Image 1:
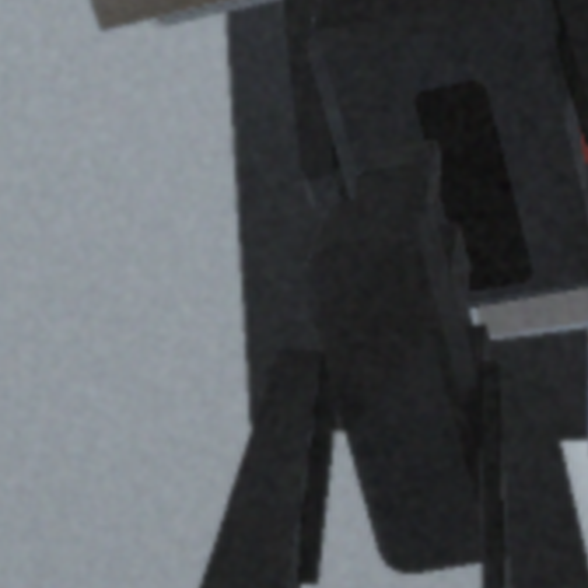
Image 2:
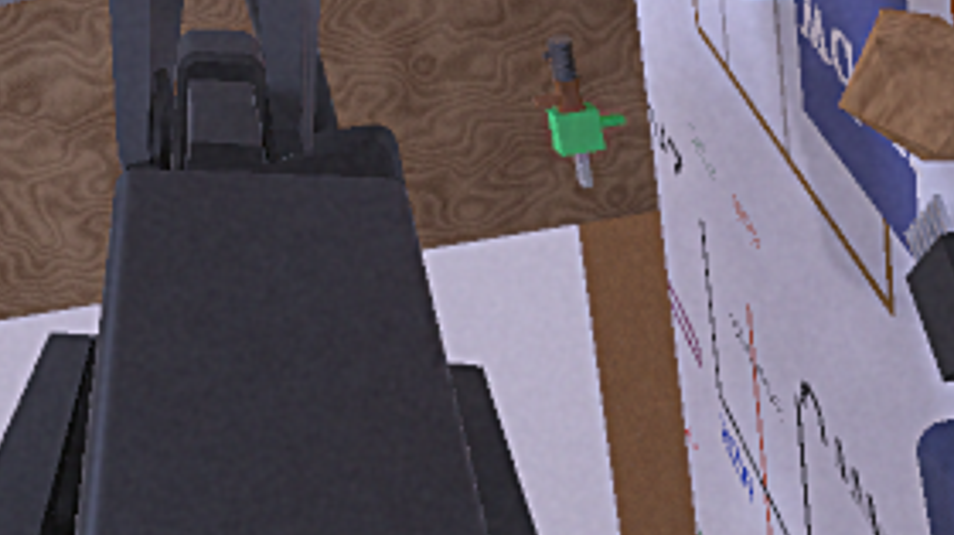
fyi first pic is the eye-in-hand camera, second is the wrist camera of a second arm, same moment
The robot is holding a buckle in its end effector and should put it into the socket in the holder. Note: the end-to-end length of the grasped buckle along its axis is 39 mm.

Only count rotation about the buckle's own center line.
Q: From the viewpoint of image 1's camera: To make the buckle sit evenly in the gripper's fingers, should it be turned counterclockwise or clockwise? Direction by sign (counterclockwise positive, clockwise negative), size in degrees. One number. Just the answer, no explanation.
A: -17

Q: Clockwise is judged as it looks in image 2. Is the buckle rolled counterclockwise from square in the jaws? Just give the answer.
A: no

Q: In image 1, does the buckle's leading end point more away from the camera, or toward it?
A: away

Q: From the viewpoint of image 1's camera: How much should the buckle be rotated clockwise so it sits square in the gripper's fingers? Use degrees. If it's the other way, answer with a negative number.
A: 17
